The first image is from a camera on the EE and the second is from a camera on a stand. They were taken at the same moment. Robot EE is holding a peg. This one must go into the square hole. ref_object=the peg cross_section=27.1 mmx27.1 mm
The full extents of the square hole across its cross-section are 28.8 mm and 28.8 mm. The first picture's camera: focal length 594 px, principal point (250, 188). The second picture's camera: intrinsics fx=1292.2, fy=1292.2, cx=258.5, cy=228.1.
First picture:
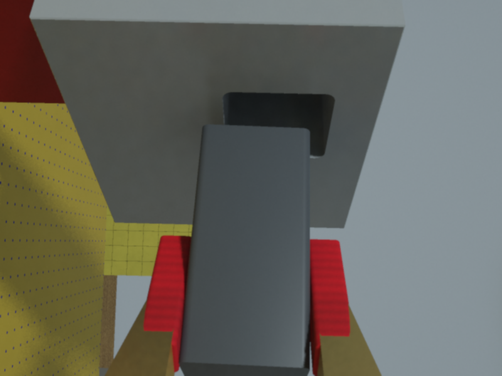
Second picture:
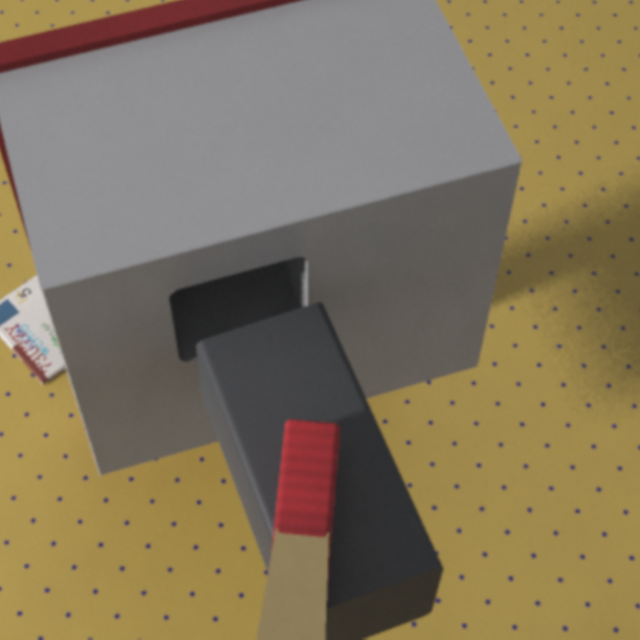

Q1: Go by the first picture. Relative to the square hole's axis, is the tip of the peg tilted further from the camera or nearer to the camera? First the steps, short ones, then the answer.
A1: If it were straight, the peg would be seen about 56° from end-on
It's seen about 59° from end-on
Its rear end leans 59 - 56 = 3° further from the camera, so its tip points nearer to the camera
Answer: Nearer
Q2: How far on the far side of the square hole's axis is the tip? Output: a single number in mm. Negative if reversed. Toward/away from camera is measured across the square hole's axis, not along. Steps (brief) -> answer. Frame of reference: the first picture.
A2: The first picture: tip at (255, 154), square hole at (276, 127)
The second picture: tip at (261, 353), square hole at (241, 311)
Let g be the gap along the axis, d the offset away from the first picture's camera, and s the offset to the right in the first picture
s ≈ -5.6 mm
In the first picture it looks 7.2 mm out along the axis: 0.8 g + 0.6 d + 0.01 s = 7.2
In the second picture it looks 1.0 mm across the axis (right is positive): 0.99 d + 0.12 s = 1.0
Solving: g = 7.8 mm, d = 1.7 mm
Answer: +1.7
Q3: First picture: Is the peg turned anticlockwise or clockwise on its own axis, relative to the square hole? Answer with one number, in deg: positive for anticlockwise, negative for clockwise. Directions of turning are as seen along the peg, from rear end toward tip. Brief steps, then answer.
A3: Across its tip, its midline runs from (205, 152) to (305, 156)
Matched to the square hole, that would run from (205, 152) to (305, 156)
So it's rolled about 0°
Answer: 0
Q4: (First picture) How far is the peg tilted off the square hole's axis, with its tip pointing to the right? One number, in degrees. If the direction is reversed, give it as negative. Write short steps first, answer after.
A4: Tip at (255, 154)
50 mm back along its center line: (246, 340)
If it were straight, that would be at (250, 337)
The difference has a component of 4.5 px to the left
At about 4.4 px/mm, that's 4.5 / 4.4 = 1.0 mm
Its rear end leans asin(1.0 / 50) = 1° that way, so its tip points to the right
Answer: +1
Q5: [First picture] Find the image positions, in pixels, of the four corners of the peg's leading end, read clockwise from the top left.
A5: (201, 124), (310, 128), (301, 180), (208, 177)
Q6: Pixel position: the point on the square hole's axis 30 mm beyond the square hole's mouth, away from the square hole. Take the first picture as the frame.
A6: (276, 225)
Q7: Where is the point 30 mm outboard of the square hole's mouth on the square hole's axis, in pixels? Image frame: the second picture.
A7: (285, 436)
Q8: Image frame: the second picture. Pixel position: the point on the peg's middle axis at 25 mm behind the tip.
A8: (304, 458)
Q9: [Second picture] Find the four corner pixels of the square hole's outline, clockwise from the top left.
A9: (167, 291), (307, 254), (307, 328), (180, 364)
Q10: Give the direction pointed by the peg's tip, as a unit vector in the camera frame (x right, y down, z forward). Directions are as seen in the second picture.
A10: [-0.34, -0.77, 0.54]
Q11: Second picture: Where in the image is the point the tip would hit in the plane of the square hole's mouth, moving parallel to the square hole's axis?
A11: (250, 322)
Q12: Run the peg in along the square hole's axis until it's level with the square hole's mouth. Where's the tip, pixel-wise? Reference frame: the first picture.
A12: (256, 131)
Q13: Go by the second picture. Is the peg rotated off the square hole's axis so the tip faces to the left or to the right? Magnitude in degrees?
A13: 3 degrees left
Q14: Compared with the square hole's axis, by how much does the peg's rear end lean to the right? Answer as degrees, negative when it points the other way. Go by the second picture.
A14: +3
